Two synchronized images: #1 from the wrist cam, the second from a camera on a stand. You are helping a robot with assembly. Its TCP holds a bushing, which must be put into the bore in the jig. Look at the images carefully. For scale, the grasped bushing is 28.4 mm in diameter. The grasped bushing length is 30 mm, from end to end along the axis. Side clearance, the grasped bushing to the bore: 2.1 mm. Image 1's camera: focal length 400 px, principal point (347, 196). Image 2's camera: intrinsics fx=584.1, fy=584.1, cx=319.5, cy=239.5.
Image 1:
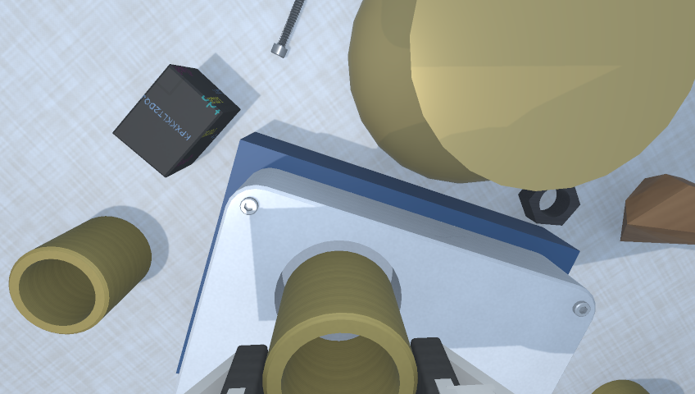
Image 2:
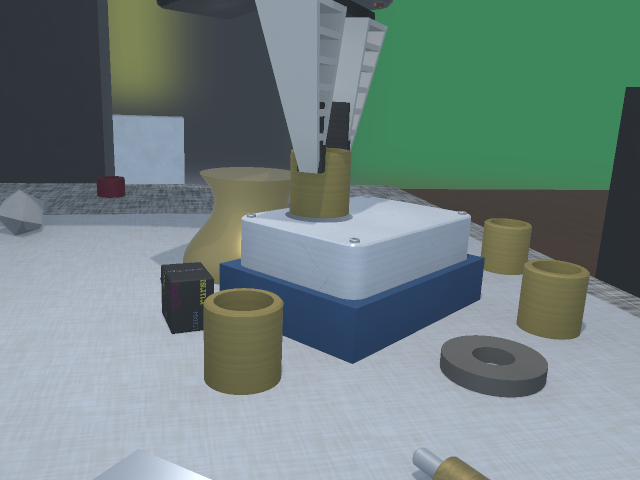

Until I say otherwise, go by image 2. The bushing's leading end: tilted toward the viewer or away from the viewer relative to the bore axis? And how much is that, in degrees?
0°
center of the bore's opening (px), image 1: (338, 300)
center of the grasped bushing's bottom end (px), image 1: (338, 303)
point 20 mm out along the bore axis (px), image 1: (339, 348)
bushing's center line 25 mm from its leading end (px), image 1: (340, 368)
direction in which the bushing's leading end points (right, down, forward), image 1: [-0.04, -0.24, 0.97]
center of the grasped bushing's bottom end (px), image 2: (319, 212)
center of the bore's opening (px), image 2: (319, 215)
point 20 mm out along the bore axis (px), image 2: (320, 173)
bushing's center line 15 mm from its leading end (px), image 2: (320, 181)
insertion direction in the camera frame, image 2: [-0.04, 0.97, 0.24]
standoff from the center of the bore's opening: 2 mm
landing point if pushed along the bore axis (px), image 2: (319, 215)
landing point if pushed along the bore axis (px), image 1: (338, 300)
